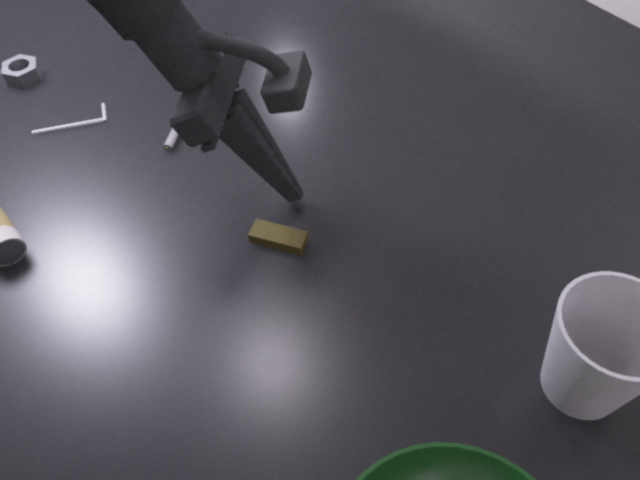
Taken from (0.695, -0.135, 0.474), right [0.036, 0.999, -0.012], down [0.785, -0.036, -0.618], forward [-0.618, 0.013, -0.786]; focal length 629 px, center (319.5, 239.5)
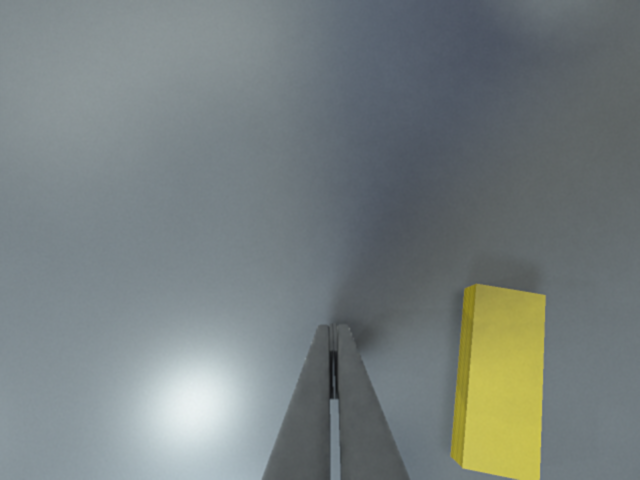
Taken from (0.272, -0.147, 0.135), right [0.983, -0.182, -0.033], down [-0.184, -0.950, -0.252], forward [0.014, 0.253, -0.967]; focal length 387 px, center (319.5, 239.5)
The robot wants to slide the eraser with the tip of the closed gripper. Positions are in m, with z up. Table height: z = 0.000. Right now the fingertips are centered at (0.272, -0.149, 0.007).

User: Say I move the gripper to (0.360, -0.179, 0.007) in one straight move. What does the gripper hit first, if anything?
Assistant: The eraser

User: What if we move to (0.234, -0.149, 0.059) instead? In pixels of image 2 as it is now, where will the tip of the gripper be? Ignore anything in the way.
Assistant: (132, 387)

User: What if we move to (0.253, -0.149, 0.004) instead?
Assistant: (276, 356)
